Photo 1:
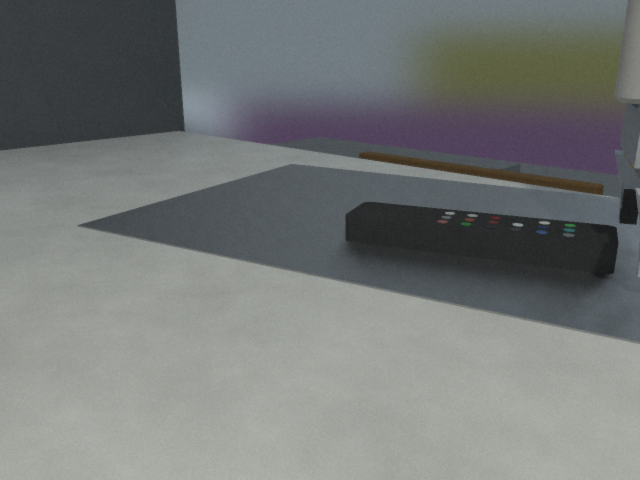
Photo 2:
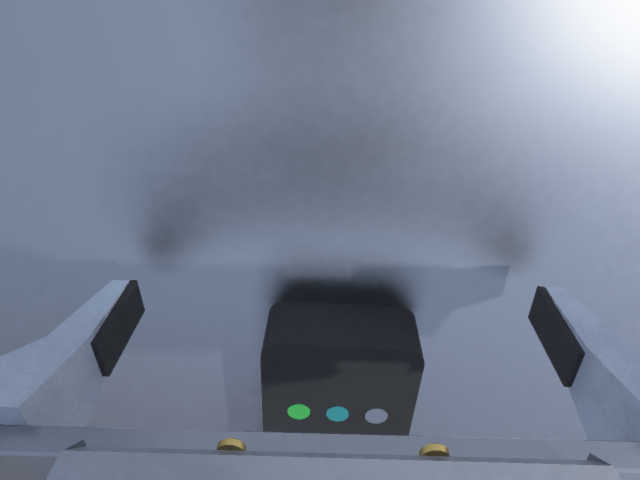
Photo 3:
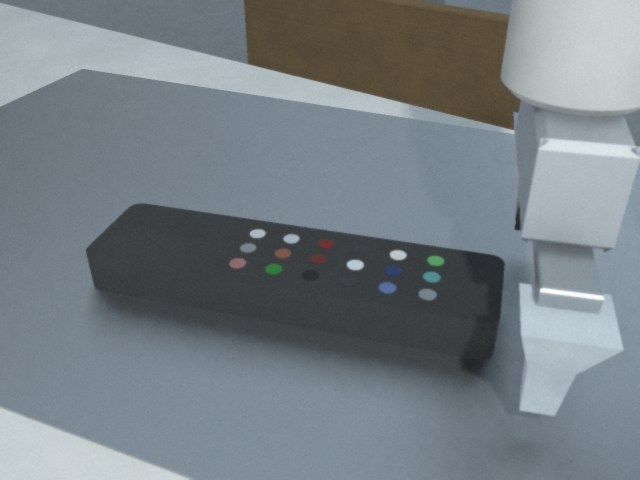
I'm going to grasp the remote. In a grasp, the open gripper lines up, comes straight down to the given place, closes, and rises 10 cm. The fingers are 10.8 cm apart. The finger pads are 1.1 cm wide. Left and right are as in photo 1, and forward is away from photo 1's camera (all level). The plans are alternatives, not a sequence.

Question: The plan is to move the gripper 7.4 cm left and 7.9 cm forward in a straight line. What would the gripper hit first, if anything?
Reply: The remote

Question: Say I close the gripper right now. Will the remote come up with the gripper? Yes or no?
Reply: No

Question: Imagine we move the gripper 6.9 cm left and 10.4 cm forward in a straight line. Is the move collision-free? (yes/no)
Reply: no

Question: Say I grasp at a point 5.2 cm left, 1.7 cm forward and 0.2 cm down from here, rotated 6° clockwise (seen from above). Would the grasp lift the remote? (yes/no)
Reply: yes

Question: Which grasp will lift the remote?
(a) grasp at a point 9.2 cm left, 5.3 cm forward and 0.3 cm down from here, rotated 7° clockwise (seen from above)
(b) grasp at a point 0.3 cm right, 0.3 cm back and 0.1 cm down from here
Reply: (a)

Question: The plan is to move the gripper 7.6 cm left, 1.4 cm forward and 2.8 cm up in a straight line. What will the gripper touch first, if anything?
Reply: Nothing

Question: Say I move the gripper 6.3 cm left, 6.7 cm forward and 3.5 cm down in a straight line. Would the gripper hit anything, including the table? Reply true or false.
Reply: true

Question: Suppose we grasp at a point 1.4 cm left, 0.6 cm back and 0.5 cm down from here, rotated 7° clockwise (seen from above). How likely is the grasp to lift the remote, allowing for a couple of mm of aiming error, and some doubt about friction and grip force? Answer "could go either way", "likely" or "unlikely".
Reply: could go either way

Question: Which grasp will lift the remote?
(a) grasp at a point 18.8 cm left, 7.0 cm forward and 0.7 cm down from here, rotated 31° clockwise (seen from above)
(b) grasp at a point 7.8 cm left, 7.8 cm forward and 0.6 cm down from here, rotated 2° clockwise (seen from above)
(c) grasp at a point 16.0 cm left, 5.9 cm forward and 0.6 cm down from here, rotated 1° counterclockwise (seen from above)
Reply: (c)

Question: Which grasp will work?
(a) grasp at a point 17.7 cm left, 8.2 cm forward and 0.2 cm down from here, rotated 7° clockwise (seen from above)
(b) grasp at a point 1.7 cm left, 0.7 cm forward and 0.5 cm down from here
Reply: (b)

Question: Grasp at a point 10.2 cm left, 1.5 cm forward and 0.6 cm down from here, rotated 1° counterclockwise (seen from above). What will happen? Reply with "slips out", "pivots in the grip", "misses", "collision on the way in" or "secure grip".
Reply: secure grip

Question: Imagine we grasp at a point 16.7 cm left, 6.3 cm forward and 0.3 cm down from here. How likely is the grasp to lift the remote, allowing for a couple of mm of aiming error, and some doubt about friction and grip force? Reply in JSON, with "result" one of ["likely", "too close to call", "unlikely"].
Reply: {"result": "likely"}
